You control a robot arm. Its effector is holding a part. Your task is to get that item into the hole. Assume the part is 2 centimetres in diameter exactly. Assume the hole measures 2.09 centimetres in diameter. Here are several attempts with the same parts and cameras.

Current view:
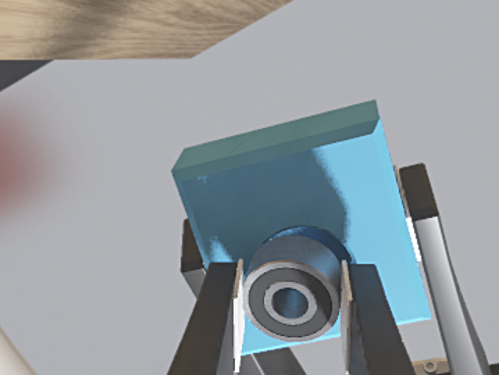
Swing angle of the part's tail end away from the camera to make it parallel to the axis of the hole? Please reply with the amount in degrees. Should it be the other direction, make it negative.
-5
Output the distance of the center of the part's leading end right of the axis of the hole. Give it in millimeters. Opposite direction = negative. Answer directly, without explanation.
-1.8
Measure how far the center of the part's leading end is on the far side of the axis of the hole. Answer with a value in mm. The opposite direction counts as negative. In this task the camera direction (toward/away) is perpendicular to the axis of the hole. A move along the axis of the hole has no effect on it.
0.2
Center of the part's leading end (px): [295, 275]
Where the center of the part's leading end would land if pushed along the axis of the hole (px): [296, 272]

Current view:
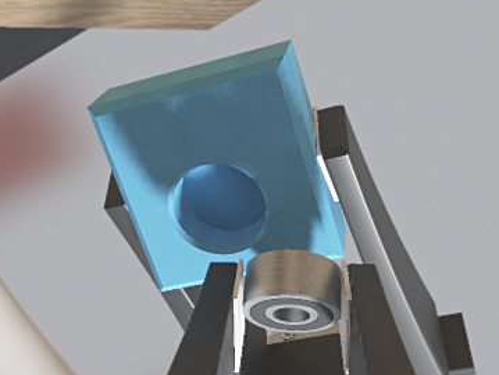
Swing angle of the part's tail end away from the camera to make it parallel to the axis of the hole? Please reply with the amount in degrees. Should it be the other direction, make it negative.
-31
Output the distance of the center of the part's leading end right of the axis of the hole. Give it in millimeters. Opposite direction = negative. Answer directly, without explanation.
19.1
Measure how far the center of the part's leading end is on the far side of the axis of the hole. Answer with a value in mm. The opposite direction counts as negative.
4.7
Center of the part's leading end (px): [293, 271]
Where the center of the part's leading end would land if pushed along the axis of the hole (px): [296, 252]

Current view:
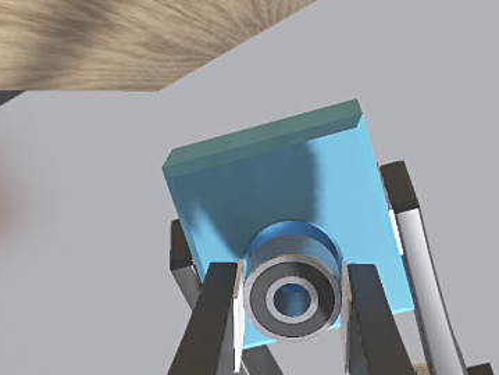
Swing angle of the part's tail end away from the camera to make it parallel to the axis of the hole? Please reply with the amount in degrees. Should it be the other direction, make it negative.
0
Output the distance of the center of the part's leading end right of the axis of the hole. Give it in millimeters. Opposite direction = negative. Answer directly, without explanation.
0.0
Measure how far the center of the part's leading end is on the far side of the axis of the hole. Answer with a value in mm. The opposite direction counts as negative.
0.0
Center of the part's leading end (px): [292, 277]
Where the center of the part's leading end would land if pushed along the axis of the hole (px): [292, 266]

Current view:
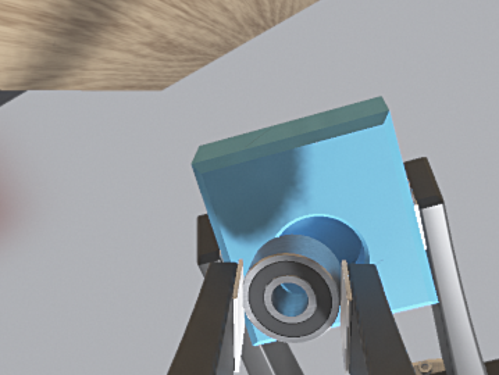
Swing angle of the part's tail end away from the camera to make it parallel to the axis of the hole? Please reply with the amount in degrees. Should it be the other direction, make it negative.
1
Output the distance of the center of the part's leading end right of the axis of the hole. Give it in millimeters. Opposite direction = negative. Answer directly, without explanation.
-5.1
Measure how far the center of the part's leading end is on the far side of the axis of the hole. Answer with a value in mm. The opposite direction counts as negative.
-0.3
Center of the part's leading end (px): [296, 277]
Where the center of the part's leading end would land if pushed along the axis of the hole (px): [296, 260]

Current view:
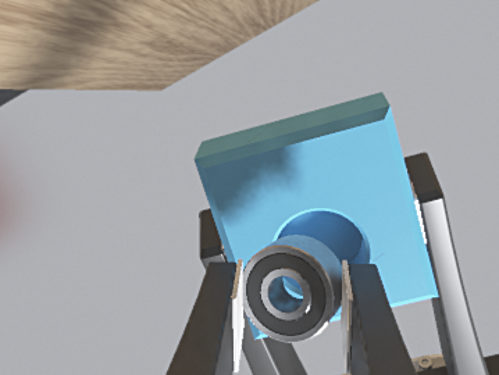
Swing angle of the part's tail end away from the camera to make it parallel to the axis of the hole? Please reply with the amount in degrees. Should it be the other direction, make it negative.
12
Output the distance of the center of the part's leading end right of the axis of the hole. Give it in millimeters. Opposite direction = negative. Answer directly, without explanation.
-4.8
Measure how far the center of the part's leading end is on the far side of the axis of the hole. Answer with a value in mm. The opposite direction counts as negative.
0.9
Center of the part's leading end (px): [299, 281]
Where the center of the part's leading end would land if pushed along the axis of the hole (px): [299, 259]

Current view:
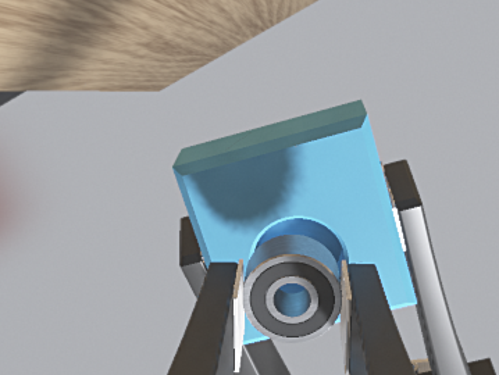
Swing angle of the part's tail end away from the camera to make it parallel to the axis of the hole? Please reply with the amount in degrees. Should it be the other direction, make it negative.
0
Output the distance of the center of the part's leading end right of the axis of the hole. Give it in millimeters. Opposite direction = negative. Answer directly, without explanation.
-1.5
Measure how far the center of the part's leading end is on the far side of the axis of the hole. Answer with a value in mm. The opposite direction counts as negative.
-1.3
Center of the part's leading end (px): [292, 277]
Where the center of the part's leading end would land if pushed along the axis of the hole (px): [292, 257]

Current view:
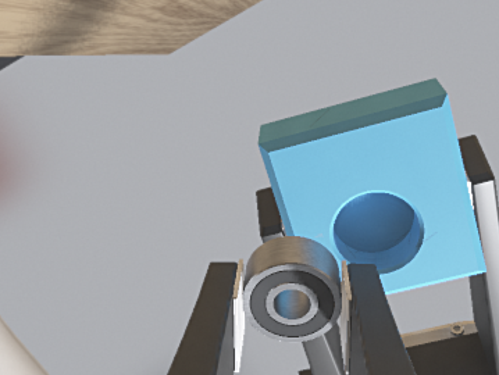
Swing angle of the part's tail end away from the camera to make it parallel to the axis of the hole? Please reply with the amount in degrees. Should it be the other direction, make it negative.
-6
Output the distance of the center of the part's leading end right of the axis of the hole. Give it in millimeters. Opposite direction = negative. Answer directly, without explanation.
-19.8
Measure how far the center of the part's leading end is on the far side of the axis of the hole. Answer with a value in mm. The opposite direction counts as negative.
-3.2
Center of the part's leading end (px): [292, 275]
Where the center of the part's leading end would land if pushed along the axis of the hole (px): [292, 230]

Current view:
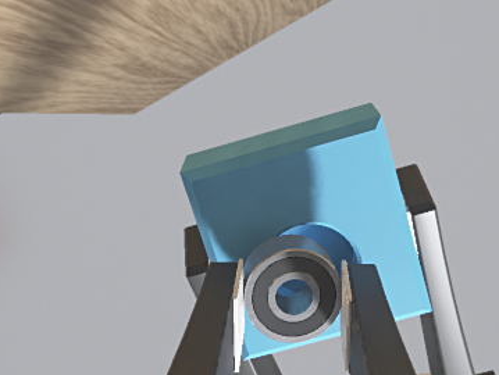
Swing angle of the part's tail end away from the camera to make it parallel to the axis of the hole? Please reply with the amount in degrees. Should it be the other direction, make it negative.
4
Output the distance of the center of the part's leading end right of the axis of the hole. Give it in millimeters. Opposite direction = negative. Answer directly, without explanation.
-5.1
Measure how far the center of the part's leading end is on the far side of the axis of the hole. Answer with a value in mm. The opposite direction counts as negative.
-0.6
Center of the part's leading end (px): [288, 279]
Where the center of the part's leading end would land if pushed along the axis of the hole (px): [287, 270]
